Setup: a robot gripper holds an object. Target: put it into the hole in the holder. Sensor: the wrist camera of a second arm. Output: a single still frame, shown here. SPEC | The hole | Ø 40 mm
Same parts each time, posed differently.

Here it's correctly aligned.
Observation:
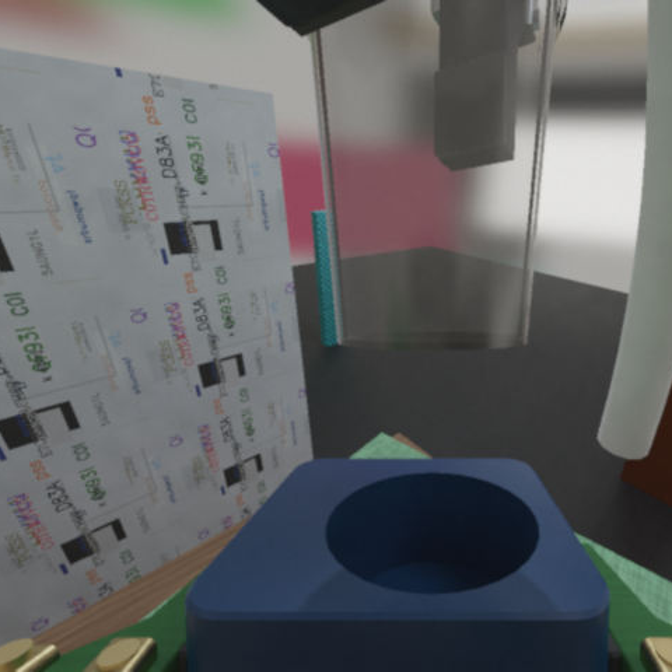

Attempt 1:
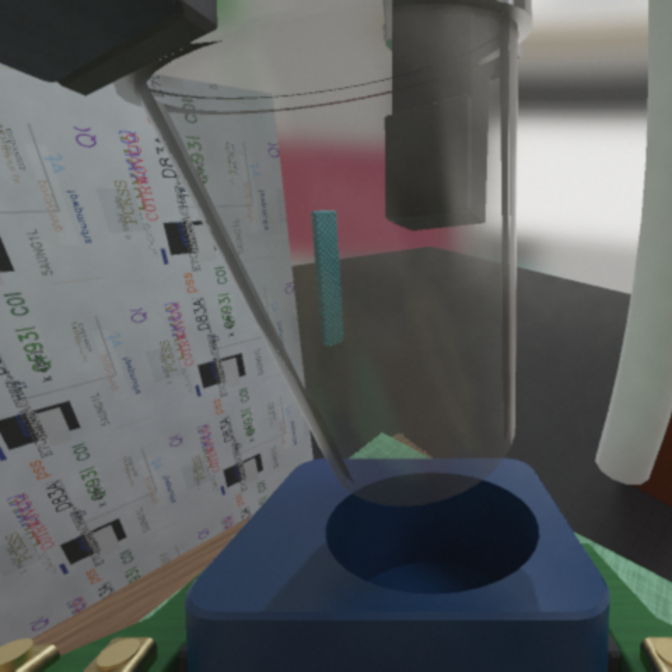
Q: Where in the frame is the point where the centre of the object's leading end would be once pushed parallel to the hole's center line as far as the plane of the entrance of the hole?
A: (421, 520)

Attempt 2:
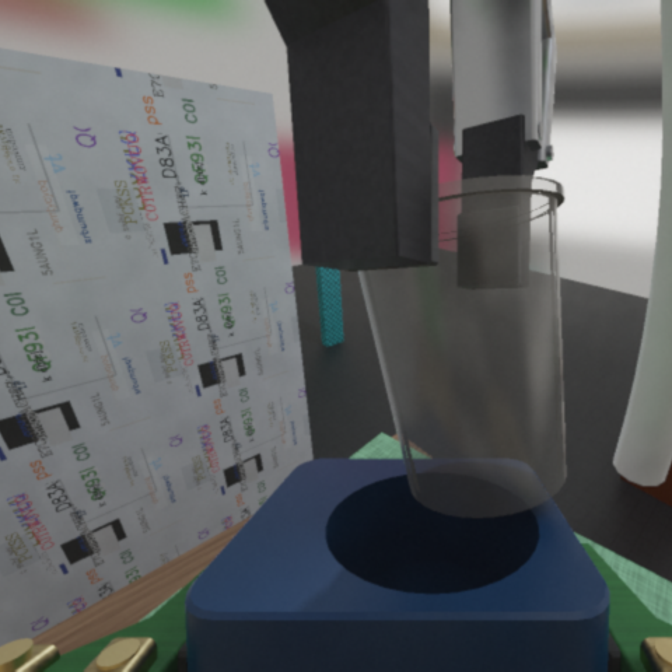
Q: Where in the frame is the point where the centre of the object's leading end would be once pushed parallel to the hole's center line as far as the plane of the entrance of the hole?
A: (485, 486)
